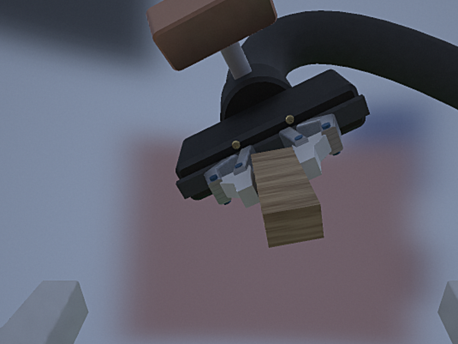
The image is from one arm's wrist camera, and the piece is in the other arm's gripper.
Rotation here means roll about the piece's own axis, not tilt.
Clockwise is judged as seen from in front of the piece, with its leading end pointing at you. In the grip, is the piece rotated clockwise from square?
Yes
